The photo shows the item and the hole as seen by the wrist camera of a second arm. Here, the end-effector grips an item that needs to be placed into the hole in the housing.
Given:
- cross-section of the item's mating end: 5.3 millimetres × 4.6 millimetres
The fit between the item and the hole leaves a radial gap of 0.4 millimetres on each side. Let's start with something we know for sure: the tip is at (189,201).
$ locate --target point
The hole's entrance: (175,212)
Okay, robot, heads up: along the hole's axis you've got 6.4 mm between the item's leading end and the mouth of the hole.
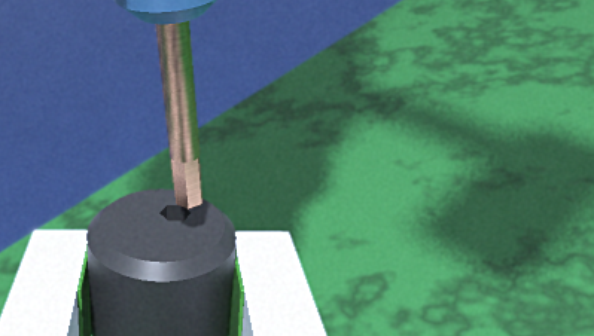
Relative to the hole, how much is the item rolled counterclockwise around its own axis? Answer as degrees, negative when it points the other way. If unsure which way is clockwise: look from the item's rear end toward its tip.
23
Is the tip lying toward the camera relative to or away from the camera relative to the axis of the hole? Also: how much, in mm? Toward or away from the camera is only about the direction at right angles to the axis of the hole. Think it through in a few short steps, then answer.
Tip at (189,201), hole at (175,212)
Gap along the axis ≈ 6.4 mm
Pushed straight in, it lands at (188,230)
Its miss has a component of 17.1 px toward the camera
Scale that way ≈ 3.07 px/mm
Offset = 17.1 / 3.07 = 5.6 mm
Answer: Toward, 5.6 mm
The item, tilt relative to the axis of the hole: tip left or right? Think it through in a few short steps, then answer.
Tip at (189,201)
30 mm back along its center line: (174,46)
If it were straight, that would be at (195,41)
The difference has a component of 20.4 px left
At about 6.4 px/mm, that's 20.4 / 6.4 = 3.2 mm
Its rear end leans asin(3.2 / 30) = 6° that way, so its tip points right
Answer: Right
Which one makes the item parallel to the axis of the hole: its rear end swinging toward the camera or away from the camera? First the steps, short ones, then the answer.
Tip at (189,201)
30 mm back along its center line: (174,46)
If it were straight, that would be at (195,41)
The difference has a component of 4.4 px toward the camera
At about 2.18 px/mm, that's 4.4 / 2.18 = 2.0 mm
Its rear end leans asin(2.0 / 30) = 4° that way, so its tip points away from the camera
Answer: Away
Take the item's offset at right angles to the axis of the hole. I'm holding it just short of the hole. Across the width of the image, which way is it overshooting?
To the right.
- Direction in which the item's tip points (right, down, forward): [0.10, 0.85, 0.52]
